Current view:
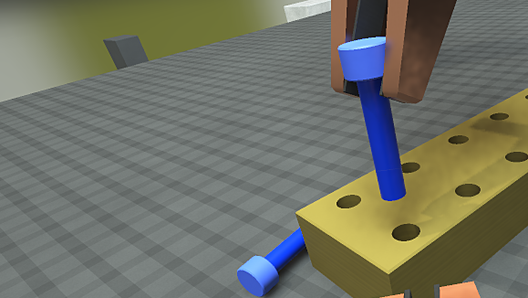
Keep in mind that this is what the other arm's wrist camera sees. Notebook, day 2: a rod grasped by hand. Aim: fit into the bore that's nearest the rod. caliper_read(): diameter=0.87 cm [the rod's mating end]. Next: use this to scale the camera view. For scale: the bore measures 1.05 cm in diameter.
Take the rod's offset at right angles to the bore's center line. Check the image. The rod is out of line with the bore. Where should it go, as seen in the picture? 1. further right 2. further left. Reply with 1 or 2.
1
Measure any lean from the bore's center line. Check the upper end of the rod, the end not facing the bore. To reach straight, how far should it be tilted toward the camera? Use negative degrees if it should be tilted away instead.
3°
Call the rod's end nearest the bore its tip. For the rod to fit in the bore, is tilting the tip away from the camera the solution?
Yes
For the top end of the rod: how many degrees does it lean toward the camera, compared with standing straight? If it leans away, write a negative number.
-3°
